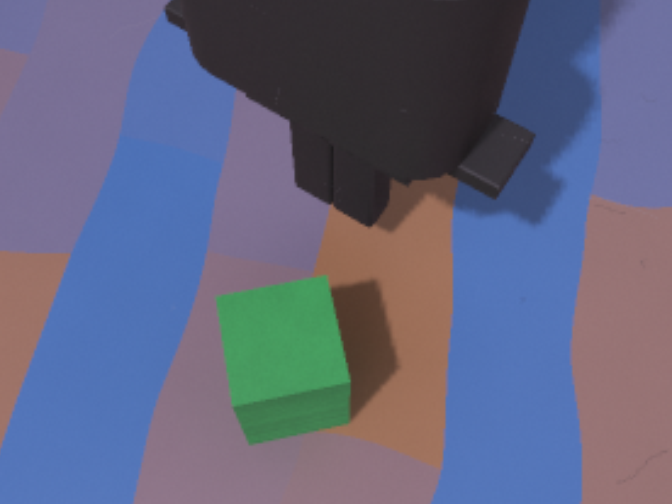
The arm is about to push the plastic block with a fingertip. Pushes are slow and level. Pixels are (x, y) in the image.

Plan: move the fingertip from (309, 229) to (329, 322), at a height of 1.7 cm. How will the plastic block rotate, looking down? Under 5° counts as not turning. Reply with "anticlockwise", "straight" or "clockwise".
clockwise
